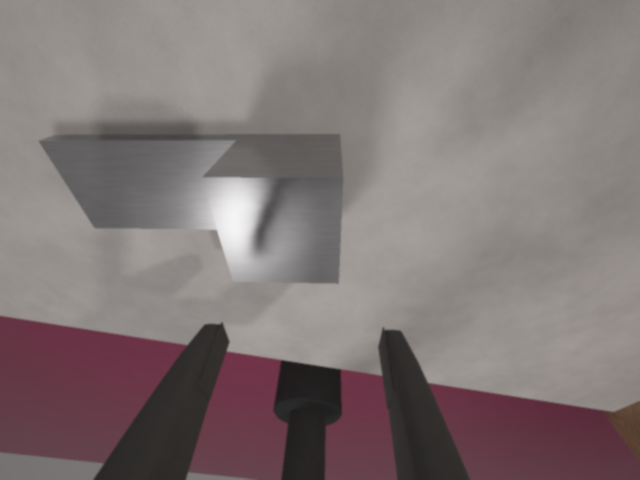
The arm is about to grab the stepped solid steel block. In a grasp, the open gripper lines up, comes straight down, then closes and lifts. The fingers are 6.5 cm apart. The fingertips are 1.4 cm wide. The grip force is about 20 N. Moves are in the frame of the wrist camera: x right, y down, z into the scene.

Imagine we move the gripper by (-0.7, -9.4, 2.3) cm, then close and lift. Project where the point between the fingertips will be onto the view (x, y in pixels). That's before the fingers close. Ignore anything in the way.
(290, 133)

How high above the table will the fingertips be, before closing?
1.5 cm

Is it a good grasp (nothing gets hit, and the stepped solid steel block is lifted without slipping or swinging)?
No

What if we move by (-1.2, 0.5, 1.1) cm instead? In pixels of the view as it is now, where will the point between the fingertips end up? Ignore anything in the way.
(278, 337)

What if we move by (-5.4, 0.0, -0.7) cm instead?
(164, 341)

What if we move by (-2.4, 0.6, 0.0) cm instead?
(246, 349)

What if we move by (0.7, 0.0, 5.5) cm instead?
(319, 303)
